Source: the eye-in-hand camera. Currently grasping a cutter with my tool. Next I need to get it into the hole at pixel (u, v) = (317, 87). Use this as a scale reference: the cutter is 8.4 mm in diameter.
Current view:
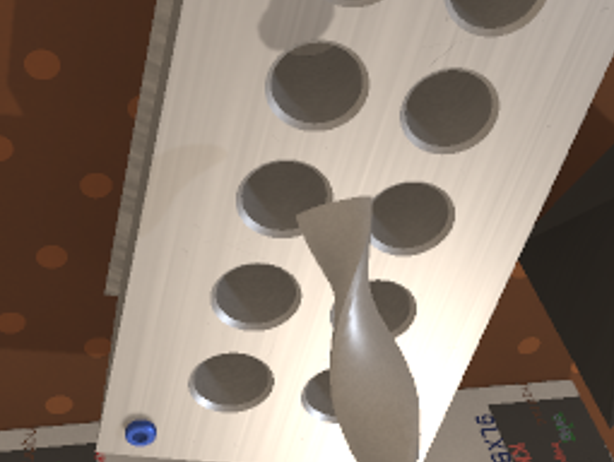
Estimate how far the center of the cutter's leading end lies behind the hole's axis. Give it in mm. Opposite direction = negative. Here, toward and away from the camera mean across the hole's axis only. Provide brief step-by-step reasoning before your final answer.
Leading end at (333, 207), hole at (317, 87)
Gap along the axis ≈ 11.5 mm
Pushed straight in, it lands at (324, 147)
Its miss has a component of 60.8 px away from the viewer
Scale that way ≈ 7.56 px/mm
Offset = 60.8 / 7.56 = 8.0 mm
=> +8.0
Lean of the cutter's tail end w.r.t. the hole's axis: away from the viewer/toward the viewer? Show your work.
If it were straight, the cutter would be seen about 37° from end-on
It's seen about 74° from end-on
Its tail end leans 74 - 37 = 37° away from the viewer, so its leading end points toward the viewer
=> Away
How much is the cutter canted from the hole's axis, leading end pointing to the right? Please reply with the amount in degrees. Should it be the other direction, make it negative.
-3
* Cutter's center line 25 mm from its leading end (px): (386, 450)
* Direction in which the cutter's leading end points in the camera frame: [-0.22, -0.92, 0.32]
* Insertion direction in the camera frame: [-0.12, -0.55, 0.83]
